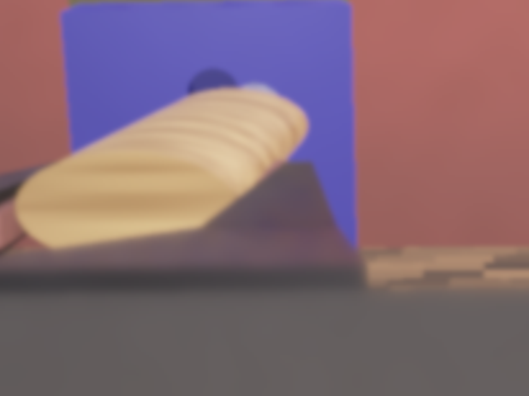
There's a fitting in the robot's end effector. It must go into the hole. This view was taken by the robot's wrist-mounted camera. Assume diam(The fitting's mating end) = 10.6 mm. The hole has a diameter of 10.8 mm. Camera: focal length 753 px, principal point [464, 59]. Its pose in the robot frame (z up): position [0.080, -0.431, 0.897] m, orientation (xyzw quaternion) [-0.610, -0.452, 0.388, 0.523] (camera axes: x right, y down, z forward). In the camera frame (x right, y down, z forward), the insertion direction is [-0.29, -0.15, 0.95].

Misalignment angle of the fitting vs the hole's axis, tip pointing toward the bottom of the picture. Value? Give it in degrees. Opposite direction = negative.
2

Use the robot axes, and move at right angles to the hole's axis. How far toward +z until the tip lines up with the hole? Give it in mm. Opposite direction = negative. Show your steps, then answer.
Move to the right ≈ -8.8 mm, along [0.00, 1.00, 0.00]
Move toward the bottom of the picture ≈ 0.3 mm, along [0.00, 0.00, -1.00]
z: -8.8 × 0.0 + 0.3 × -1.0 = -0.3 mm
Final answer: -0.3

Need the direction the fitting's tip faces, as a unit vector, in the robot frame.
[-0.96, 0.27, -0.03]

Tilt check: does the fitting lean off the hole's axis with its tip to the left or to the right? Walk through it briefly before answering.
Tip at [256, 109]
50 mm back along its center line: [160, 182]
If it were straight, that would be at [266, 186]
The difference has a component of 107.0 px to the left
At about 7.82 px/mm, that's 107.0 / 7.82 = 13.7 mm
Its rear end leans asin(13.7 / 50) = 16° that way, so its tip points to the right
Final answer: Right
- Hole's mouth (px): [213, 92]
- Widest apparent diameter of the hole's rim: 51 px
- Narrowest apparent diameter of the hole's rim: 47 px
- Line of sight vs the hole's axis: 11°
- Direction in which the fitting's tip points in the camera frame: [-0.02, -0.13, 0.99]

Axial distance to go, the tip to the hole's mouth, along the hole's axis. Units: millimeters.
Can't tell exactly from nearly end-on: probably 20 to 39 mm. A look from the side would settle it.
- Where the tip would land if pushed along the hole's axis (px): [253, 88]
